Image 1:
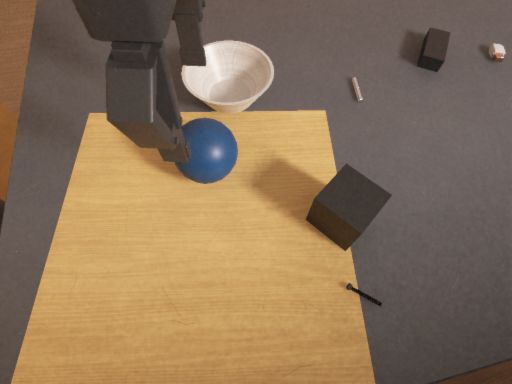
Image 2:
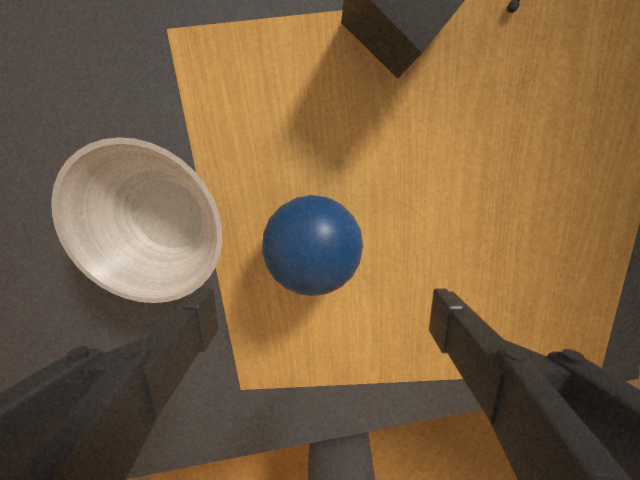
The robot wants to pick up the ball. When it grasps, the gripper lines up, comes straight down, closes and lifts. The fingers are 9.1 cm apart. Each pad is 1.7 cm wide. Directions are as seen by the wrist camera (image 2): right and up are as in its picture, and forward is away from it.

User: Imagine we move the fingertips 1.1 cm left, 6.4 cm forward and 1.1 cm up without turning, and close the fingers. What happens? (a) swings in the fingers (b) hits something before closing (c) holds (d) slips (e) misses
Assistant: c
